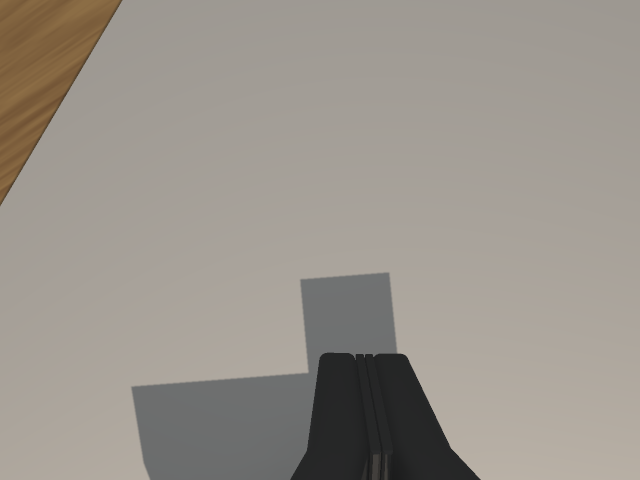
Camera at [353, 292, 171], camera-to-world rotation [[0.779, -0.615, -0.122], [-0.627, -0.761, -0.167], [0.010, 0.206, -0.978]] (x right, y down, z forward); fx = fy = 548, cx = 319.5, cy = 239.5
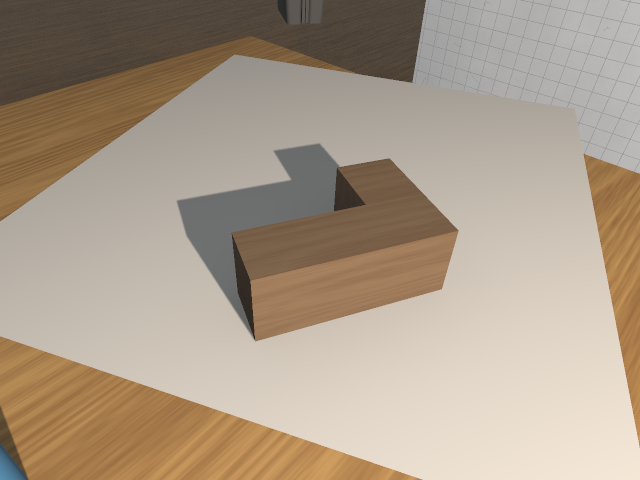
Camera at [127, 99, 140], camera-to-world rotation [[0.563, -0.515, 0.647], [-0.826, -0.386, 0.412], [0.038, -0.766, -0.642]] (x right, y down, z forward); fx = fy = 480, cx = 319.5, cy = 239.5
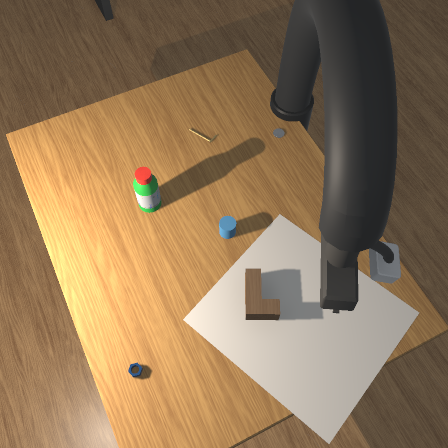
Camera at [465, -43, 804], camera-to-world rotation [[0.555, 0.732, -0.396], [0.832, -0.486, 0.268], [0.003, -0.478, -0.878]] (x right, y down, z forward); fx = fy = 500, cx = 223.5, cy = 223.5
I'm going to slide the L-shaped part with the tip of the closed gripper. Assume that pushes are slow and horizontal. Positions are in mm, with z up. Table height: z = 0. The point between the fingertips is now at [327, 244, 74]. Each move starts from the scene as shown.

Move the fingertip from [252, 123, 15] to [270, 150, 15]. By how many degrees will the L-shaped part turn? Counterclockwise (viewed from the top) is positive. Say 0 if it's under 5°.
26

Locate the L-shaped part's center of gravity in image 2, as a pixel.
[353, 247]

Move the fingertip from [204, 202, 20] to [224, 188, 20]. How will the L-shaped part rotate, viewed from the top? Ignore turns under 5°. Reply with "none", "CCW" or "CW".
none
